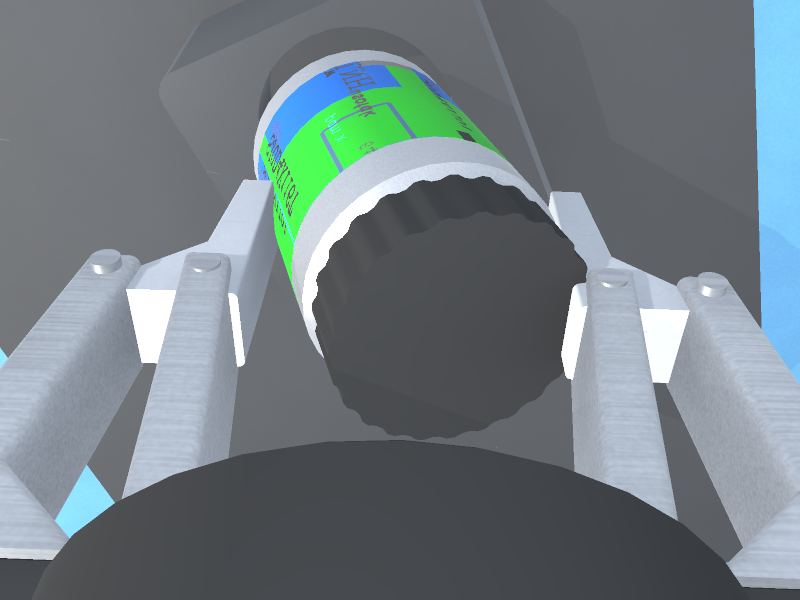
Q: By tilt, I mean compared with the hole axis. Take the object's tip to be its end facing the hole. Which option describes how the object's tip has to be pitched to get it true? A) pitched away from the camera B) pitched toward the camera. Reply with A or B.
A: B
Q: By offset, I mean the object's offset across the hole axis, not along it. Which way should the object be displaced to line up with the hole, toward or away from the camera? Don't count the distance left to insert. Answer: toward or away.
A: away
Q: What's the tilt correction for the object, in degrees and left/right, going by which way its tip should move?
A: 16° right
